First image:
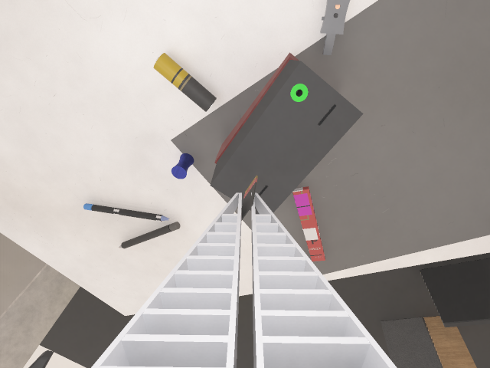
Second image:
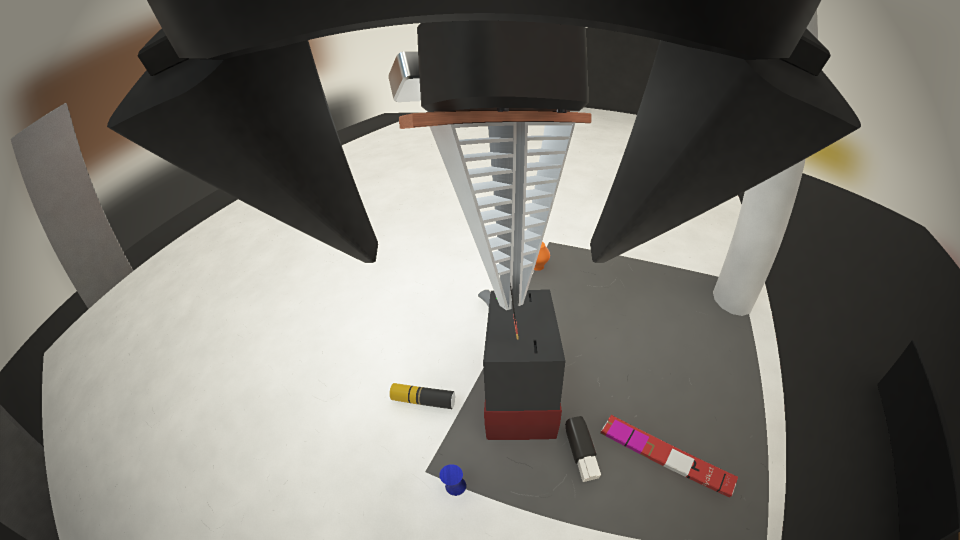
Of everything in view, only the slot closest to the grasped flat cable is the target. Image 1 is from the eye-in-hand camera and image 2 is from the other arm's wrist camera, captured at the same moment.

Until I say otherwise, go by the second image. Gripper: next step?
Tilt the grasped flat cable's back end 6° right, pivoting on its tip. Roll it 4° clockwise, as seen from its back end. Move the grasped flat cable 12 mm right and 4 mm towards the camera. Then push it straight in.

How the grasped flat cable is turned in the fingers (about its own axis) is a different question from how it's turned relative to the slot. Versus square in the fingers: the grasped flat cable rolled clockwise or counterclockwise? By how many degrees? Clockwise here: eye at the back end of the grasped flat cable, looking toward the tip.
31° clockwise
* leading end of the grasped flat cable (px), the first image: (251, 184)
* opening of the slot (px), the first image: (260, 193)
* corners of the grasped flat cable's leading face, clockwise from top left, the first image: (256, 175), (257, 176), (246, 192), (245, 191)
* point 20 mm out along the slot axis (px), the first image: (262, 209)
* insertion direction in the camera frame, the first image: [0.01, -0.45, 0.89]
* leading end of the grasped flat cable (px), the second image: (516, 333)
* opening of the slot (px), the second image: (535, 346)
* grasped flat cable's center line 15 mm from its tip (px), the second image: (513, 312)
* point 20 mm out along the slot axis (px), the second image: (536, 318)
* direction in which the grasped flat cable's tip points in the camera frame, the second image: [0.15, 0.90, 0.41]
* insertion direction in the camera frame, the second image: [0.04, 0.91, 0.41]
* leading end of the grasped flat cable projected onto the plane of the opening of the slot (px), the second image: (516, 342)
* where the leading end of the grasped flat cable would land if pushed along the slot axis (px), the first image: (251, 179)

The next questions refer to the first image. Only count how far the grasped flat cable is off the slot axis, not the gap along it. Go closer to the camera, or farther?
Farther.

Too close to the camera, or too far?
Too close.
